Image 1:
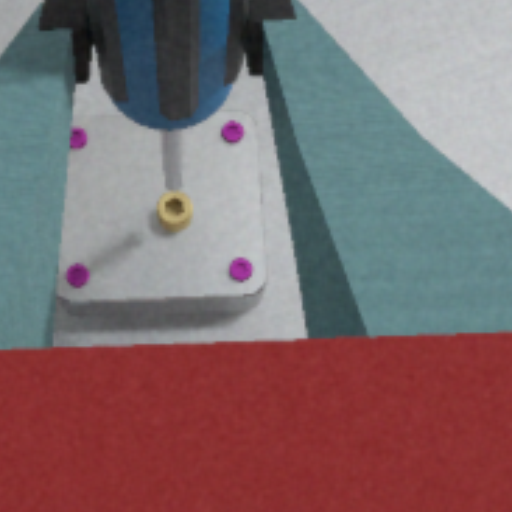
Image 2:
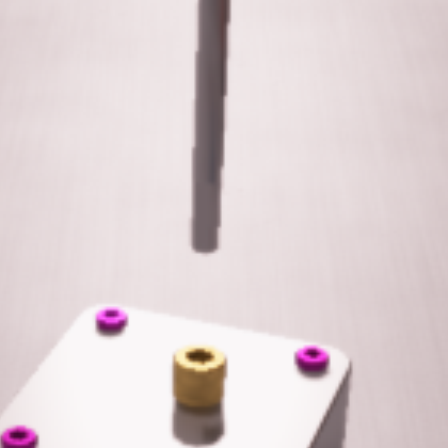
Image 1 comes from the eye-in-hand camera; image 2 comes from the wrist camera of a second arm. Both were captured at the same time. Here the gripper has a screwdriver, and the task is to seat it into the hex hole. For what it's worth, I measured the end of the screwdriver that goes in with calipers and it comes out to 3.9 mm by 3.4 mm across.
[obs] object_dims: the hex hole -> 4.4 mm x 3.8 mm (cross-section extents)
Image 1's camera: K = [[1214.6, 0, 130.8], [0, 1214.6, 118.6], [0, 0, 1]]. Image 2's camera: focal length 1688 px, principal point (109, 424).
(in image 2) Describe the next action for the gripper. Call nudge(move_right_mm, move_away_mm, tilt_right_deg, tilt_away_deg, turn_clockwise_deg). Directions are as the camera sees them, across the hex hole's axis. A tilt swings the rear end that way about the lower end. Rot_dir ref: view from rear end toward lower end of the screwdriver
nudge(0.0, 0.0, 0, 0, 0)
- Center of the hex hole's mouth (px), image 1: (174, 207)
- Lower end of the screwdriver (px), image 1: (173, 183)
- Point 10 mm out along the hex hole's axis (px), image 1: (174, 192)
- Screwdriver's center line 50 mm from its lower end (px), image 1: (169, 84)
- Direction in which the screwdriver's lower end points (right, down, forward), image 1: [0.05, 0.35, 0.93]
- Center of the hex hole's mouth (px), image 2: (199, 356)
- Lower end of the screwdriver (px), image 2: (204, 248)
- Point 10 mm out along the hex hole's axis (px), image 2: (202, 290)
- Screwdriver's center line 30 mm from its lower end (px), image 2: (213, 24)
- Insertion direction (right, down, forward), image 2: [-0.01, 0.83, 0.55]
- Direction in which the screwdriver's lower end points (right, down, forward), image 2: [0.00, 0.83, 0.55]
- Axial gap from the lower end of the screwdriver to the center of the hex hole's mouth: 16 mm
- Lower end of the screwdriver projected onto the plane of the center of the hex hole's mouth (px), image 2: (200, 356)
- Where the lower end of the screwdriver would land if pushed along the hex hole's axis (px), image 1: (174, 207)
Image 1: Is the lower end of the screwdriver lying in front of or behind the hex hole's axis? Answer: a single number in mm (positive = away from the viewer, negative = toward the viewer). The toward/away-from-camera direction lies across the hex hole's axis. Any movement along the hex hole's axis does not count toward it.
0
